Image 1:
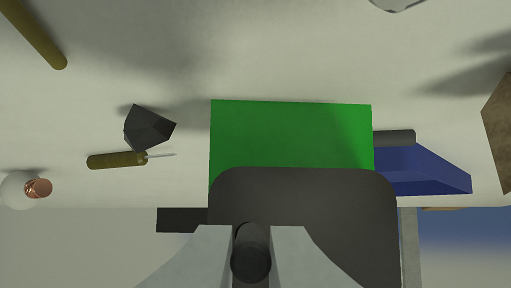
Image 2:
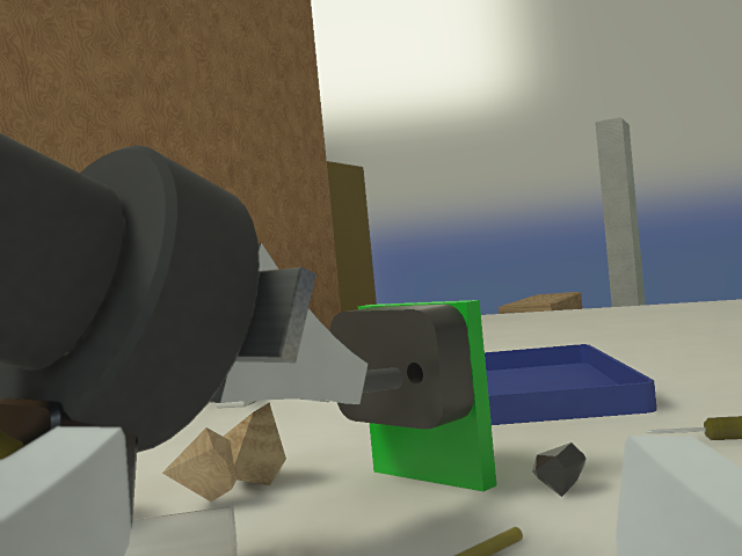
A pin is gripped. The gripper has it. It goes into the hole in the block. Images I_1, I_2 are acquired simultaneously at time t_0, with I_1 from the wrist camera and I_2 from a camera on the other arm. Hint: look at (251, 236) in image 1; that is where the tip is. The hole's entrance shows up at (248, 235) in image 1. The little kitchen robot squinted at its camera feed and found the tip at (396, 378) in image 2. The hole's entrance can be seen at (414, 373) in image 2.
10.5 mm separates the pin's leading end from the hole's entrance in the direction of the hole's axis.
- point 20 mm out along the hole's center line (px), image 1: (253, 237)
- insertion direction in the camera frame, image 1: [-0.08, 0.19, 0.98]
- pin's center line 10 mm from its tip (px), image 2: (379, 379)
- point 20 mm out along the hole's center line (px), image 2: (379, 382)
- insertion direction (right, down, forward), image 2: [0.71, -0.08, 0.70]
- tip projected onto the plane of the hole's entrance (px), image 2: (414, 373)
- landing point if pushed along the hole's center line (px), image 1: (248, 235)

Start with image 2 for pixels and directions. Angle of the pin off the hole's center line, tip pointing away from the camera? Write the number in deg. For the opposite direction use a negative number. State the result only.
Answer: +5.7

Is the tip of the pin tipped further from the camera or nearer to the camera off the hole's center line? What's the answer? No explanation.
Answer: further

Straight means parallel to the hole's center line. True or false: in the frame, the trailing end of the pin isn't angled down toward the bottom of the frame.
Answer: True
